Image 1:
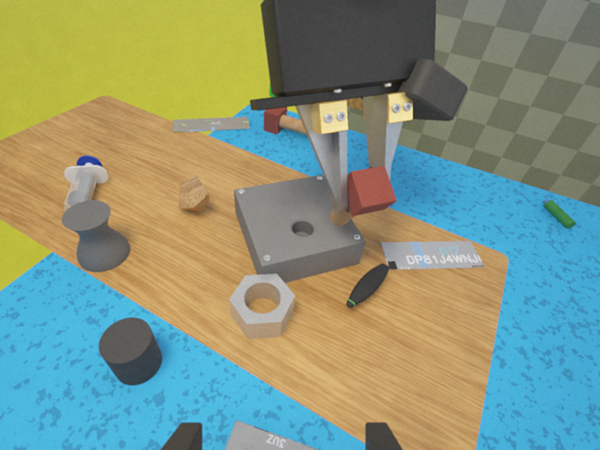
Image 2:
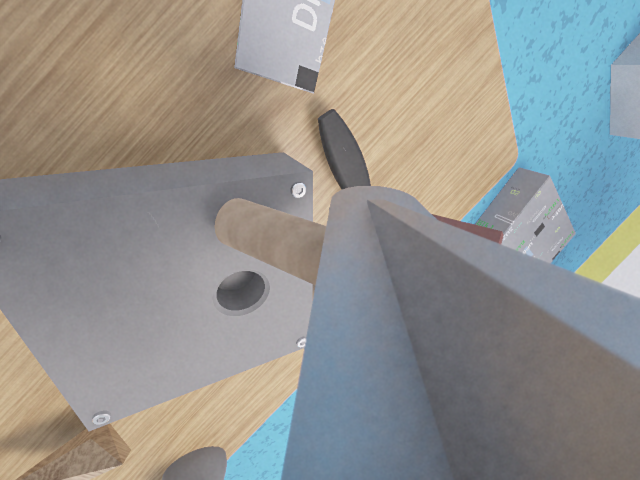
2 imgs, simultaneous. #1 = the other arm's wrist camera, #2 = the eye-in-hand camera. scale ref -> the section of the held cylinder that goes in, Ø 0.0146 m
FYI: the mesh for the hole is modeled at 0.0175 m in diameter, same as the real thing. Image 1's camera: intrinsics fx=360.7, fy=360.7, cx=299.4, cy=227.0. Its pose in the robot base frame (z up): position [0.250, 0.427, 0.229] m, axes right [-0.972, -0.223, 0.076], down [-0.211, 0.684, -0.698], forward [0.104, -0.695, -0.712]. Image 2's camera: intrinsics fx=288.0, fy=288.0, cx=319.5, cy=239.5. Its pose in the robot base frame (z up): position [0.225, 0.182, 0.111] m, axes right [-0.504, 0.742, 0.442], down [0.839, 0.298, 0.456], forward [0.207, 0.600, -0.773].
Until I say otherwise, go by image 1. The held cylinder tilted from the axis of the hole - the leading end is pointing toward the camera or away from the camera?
away
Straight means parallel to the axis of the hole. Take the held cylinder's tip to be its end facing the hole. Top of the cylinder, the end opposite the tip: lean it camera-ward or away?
Away
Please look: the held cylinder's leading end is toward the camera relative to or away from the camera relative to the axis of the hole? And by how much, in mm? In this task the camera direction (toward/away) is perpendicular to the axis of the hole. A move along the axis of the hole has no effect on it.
away, 14 mm
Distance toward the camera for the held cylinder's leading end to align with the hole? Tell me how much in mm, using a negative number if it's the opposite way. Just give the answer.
14
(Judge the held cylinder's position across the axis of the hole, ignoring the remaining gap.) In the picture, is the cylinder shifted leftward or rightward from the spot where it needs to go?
It's shifted rightward.
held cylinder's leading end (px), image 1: (338, 217)
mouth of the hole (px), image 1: (303, 227)
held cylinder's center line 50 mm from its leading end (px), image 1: (364, 195)
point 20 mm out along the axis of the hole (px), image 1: (305, 208)
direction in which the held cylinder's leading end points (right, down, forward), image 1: [-0.24, 0.27, 0.93]
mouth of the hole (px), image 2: (242, 293)
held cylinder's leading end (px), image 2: (235, 222)
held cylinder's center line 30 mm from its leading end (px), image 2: (317, 254)
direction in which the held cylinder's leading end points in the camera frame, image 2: [-0.83, -0.29, 0.48]
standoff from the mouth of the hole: 4 mm
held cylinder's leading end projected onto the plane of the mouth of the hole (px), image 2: (232, 217)
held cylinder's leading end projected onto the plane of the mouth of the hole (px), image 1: (338, 220)
